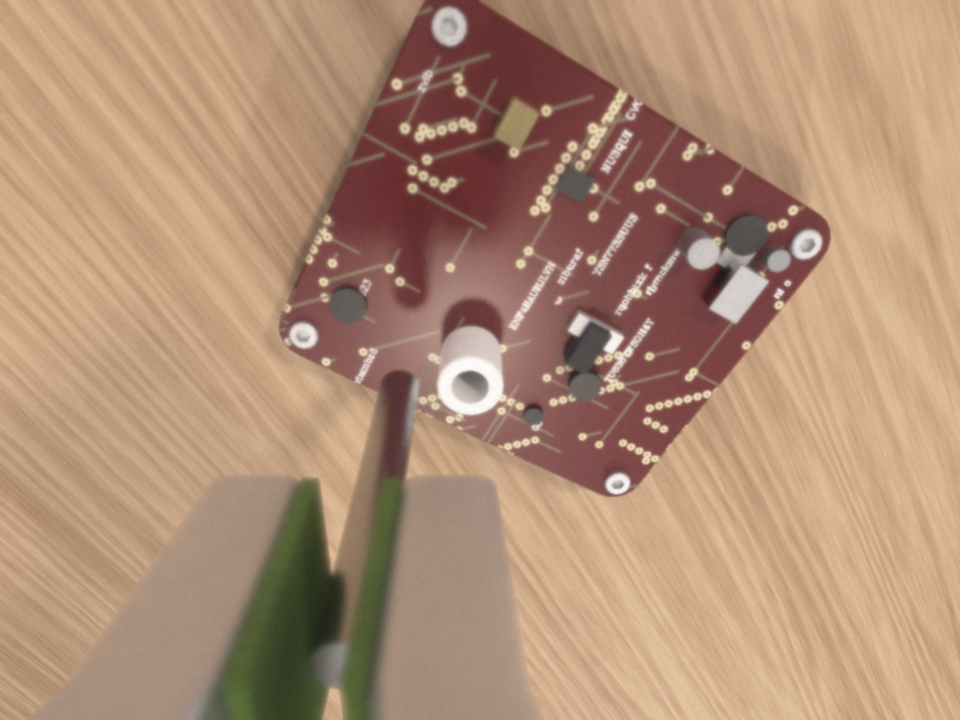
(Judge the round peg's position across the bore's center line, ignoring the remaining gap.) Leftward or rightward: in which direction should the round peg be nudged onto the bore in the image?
Rightward
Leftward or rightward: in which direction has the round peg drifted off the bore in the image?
Leftward
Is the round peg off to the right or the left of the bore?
It's off to the left.
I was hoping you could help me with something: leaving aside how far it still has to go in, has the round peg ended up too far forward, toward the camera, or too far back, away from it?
forward
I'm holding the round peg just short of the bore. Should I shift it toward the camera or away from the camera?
I should shift it away from the camera.
